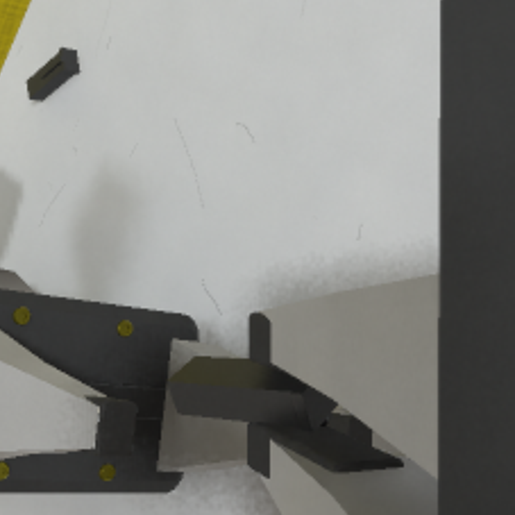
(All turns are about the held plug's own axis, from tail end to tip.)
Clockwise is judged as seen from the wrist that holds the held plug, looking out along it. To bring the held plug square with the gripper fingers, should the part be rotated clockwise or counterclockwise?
Clockwise
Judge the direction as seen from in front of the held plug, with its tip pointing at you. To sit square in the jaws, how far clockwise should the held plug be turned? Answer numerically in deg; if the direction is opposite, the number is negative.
-24.6
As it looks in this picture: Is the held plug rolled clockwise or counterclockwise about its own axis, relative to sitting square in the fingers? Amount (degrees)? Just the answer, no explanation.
Counterclockwise, 24.6°
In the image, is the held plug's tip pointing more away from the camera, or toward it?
Away
